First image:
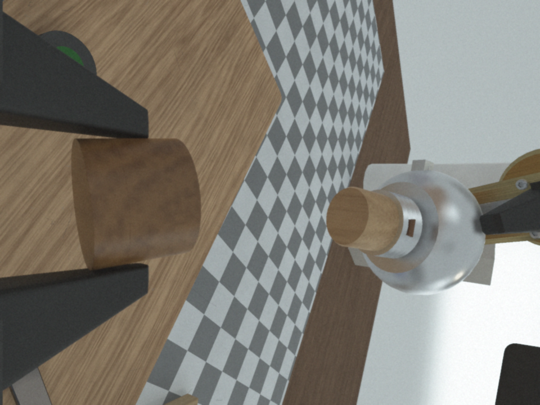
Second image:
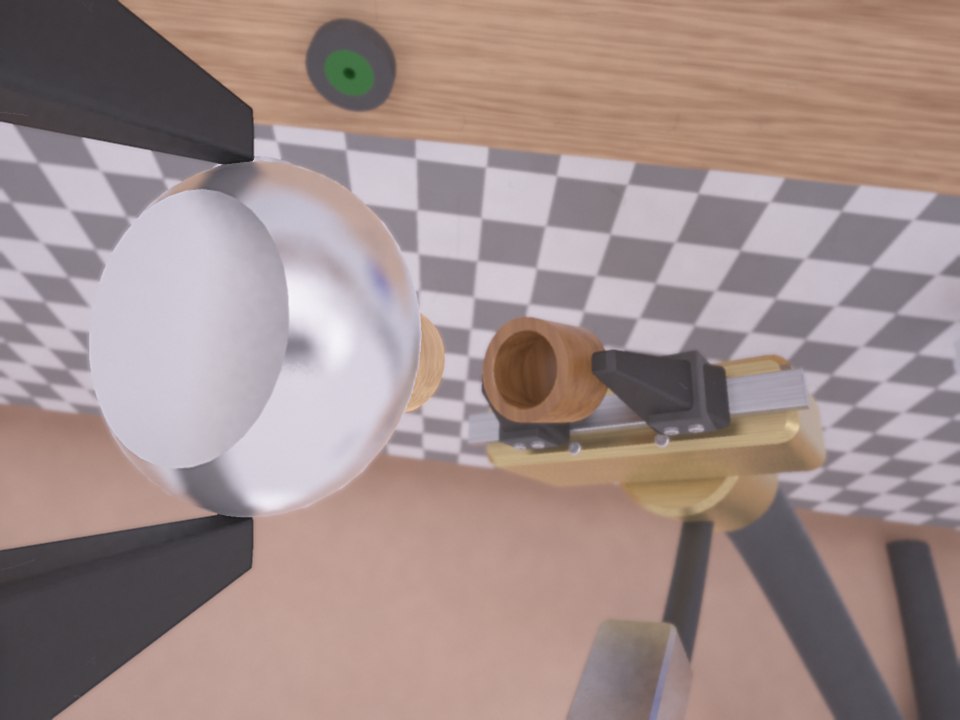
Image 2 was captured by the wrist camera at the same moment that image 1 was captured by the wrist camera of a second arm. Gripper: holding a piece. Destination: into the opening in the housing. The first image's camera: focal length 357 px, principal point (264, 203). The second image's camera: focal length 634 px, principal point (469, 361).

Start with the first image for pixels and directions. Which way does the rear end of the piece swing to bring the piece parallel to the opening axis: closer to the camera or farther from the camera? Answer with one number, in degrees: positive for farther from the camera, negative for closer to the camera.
0

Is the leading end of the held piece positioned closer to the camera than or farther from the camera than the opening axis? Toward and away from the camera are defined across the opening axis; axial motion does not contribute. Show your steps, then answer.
The first image: tip at (345, 215), opening at (177, 196)
The second image: tip at (400, 360), opening at (523, 369)
Let g be the gap along the axis, d the offset away from the first image's camera, and s the offset downward in the first image
s ≈ 13.2 mm
In the first image it looks 59.0 mm out along the axis: 0.94 g - 0.34 d + 0.02 s = 59.0
In the second image it looks 0.7 mm across the axis (down is positive): -0.99 d - 0.16 s = 0.7
Solving: g = 61.5 mm, d = -2.8 mm
So: closer

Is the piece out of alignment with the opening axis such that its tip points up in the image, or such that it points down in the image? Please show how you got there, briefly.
Tip at (345, 215)
50 mm back along its center line: (427, 233)
If it were straight, that would be at (424, 202)
The difference has a component of 31.2 px down in the image
At about 2.27 px/mm, that's 31.2 / 2.27 = 13.7 mm
Its rear end leans asin(13.7 / 50) = 16° that way, so its tip points up in the image
So: up
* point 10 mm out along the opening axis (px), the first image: (210, 193)
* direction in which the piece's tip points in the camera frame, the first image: [-0.84, -0.17, -0.52]
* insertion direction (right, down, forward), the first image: [-0.83, 0.10, -0.55]
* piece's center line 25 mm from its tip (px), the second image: (326, 349)
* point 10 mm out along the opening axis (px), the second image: (502, 367)
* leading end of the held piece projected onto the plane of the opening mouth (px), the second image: (560, 375)
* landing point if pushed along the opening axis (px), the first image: (187, 243)

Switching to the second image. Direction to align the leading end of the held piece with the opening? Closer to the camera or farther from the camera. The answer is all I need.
farther
